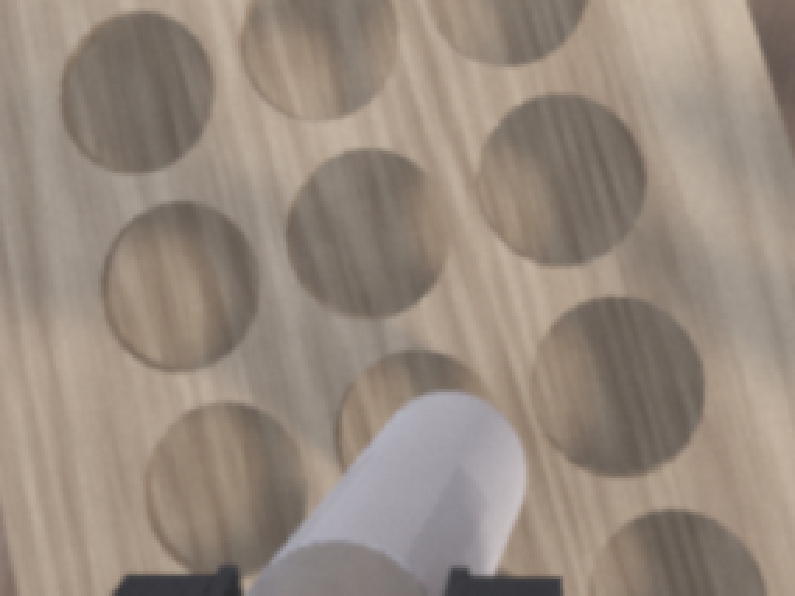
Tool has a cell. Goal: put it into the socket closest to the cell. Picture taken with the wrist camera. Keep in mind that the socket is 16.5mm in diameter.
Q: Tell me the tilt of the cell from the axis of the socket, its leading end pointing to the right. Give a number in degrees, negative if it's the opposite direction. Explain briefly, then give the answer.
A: Leading end at [450, 470]
20 mm back along its center line: [389, 573]
If it were straight, that would be at [389, 573]
The difference has a component of 0.4 px to the left
At about 13.17 px/mm, that's 0.4 / 13.17 = 0.0 mm
Its rear end leans asin(0.0 / 20) = 0° that way
Answer: 0

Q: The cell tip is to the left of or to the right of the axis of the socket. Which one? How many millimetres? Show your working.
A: Leading end at [450, 470], socket at [418, 439]
Gap along the axis ≈ 2.6 mm
Pushed straight in, it lands at [456, 460]
Its miss has a component of 38.0 px to the right
Scale that way ≈ 10.37 px/mm
Offset = 38.0 / 10.37 = 3.7 mm
Answer: right, 3.7 mm

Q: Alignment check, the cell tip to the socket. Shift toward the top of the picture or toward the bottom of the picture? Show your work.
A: Leading end at [450, 470], socket at [418, 439]
Gap along the axis ≈ 2.6 mm
Pushed straight in, it lands at [456, 460]
Its miss has a component of 19.9 px toward the bottom of the picture
Scale that way ≈ 11.07 px/mm
Offset = 19.9 / 11.07 = 1.8 mm
Answer: up

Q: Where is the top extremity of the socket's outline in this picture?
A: [420, 349]

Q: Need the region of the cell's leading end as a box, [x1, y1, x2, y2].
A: [375, 390, 526, 552]
